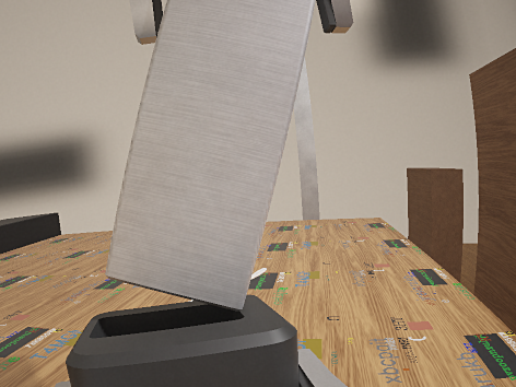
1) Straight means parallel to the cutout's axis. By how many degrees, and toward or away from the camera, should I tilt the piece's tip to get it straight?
8 degrees, toward the camera.

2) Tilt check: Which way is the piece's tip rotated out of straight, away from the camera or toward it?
The tip is rotated 8° away from the camera.

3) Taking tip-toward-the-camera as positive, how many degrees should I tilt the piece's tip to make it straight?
8 degrees

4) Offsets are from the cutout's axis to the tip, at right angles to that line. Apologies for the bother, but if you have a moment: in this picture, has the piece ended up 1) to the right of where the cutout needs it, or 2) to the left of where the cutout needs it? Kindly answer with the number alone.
1

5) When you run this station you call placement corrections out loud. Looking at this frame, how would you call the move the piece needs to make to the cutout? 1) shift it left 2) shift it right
1

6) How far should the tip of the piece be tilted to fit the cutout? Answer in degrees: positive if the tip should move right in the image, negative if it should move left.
+19°

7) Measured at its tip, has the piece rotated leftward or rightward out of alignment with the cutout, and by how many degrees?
Leftward, 19°

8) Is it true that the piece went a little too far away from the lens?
Yes

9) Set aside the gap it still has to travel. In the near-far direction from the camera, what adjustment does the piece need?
Move it nearer the camera.

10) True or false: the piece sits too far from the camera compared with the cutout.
True
